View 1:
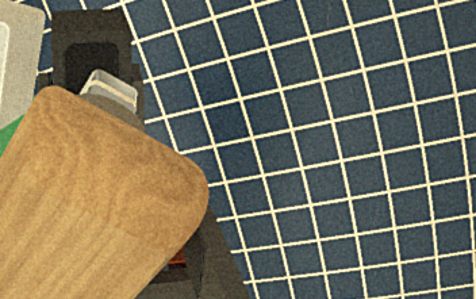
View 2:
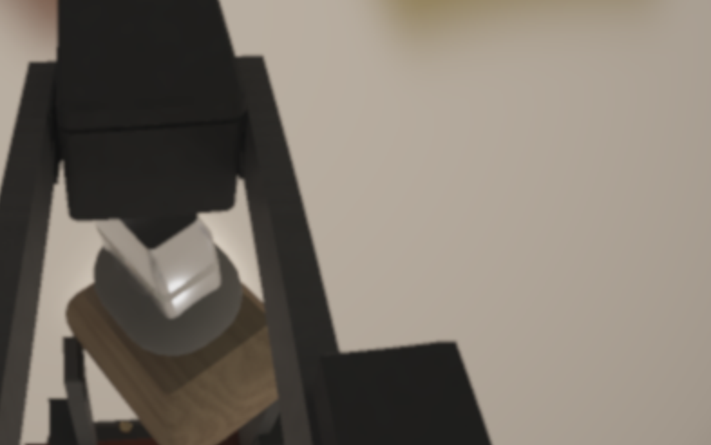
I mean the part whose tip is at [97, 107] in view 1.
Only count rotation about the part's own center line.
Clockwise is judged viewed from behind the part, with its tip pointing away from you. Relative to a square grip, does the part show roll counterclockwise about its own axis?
No
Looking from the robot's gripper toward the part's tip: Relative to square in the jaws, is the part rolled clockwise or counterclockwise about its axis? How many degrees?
30 degrees clockwise
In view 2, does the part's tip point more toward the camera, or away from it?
Toward
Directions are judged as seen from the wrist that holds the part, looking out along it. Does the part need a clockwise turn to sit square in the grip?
No
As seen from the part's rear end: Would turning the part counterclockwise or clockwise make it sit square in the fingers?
Counterclockwise
